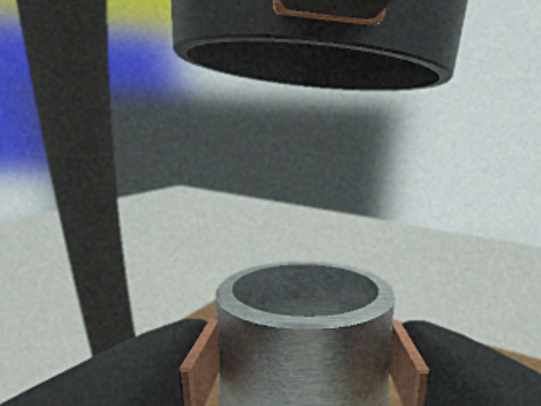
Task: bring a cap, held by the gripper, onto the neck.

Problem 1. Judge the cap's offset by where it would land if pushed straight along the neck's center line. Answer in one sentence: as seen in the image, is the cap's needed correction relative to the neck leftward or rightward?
Its needed correction is leftward.
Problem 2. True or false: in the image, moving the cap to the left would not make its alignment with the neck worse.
True
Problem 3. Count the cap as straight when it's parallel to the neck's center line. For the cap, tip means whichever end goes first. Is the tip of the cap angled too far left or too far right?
Too far left
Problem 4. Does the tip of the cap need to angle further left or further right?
Further right
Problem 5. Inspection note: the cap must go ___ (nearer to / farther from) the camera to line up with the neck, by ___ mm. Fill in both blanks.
Farther from, 7.6 mm
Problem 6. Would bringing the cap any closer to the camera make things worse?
Yes
